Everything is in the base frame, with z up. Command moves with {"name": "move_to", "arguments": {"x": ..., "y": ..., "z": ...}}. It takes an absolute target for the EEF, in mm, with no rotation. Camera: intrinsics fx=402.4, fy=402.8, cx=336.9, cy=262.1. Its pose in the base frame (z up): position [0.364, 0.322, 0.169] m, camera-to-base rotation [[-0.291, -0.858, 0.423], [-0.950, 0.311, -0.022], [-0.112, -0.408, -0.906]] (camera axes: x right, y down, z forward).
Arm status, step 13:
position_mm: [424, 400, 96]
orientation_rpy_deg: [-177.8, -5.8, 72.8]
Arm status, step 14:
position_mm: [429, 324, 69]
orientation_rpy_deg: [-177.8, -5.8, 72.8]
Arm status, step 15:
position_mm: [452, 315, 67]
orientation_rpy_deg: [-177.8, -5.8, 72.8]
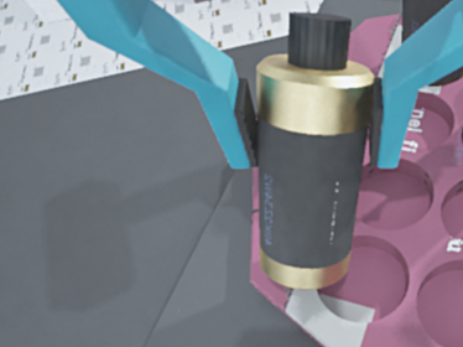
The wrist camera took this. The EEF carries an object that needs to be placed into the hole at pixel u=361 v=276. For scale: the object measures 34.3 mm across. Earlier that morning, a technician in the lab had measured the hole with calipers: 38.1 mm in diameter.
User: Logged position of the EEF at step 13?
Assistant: [424, 400, 96]
